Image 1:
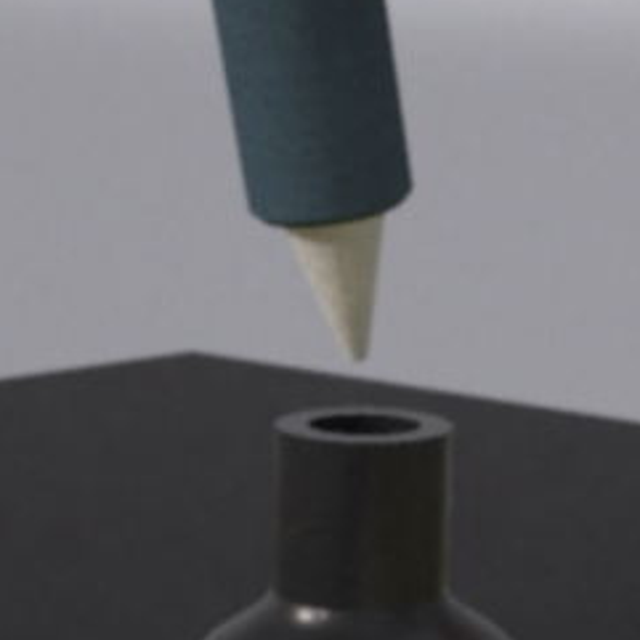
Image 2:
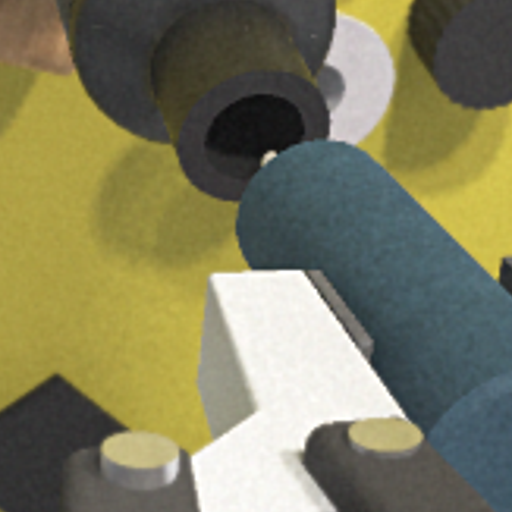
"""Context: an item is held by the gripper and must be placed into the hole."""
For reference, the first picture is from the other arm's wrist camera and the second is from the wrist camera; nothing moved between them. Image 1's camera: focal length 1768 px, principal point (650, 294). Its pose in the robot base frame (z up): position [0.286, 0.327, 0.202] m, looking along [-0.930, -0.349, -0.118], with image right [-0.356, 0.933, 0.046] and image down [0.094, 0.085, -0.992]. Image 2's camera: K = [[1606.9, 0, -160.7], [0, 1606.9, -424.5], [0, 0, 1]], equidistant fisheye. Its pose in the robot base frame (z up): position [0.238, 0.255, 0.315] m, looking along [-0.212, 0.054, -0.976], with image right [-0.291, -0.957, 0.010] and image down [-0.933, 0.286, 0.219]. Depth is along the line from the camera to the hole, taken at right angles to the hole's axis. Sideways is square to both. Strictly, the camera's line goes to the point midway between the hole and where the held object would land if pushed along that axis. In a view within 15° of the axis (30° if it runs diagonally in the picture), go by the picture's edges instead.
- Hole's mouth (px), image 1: (364, 424)
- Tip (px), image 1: (357, 358)
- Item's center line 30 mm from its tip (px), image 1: (310, 64)
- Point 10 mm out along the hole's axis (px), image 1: (367, 326)
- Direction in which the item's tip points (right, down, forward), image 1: [0.10, 0.94, 0.31]
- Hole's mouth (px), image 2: (254, 137)
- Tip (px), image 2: (271, 161)
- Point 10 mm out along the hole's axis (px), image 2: (276, 186)
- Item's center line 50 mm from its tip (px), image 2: (429, 358)
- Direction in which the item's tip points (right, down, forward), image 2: [0.00, 0.03, 1.00]
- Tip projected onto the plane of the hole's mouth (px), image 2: (256, 128)
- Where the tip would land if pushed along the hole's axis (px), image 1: (355, 425)
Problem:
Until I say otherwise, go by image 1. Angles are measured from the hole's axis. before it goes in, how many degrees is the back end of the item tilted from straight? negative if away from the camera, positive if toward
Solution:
+10°
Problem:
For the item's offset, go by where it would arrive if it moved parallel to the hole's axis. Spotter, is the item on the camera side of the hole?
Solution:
Yes
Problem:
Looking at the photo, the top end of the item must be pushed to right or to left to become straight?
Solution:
right
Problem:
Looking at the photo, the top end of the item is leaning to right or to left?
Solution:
left
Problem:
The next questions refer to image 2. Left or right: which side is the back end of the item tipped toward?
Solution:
Right
